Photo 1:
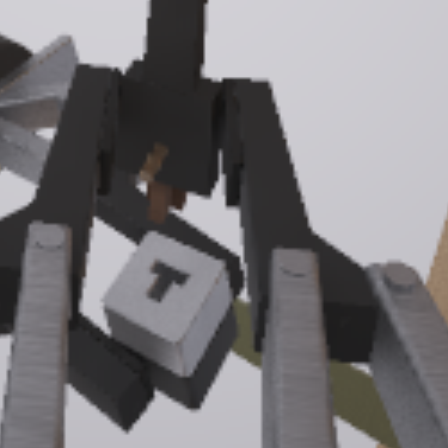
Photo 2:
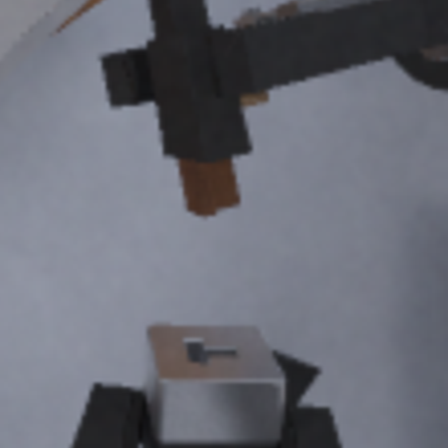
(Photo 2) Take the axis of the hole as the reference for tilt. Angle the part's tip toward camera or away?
away
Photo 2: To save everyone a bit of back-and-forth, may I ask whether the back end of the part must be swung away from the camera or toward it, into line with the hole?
Toward
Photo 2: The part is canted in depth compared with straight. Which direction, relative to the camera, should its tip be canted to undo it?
Away from the camera
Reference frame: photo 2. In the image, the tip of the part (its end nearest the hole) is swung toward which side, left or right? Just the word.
right
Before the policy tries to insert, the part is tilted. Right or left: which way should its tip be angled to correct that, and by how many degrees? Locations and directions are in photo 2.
Left, 15 degrees
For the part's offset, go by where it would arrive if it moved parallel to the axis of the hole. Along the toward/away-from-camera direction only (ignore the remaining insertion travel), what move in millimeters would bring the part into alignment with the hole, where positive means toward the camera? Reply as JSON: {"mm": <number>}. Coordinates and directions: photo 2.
{"mm": 4.8}
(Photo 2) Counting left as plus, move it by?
-1.1 mm
